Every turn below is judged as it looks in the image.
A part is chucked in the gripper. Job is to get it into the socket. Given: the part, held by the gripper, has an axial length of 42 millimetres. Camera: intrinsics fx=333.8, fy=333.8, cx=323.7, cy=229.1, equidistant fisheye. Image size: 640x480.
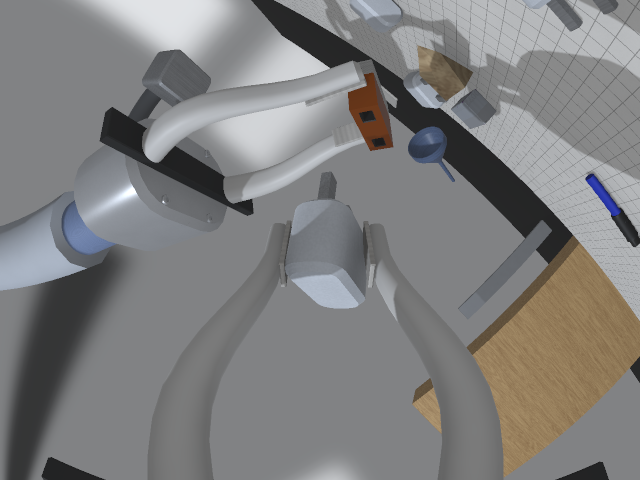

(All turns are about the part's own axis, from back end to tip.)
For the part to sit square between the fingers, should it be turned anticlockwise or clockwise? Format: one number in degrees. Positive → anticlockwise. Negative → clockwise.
-20
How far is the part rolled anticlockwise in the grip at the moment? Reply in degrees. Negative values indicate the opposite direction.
20
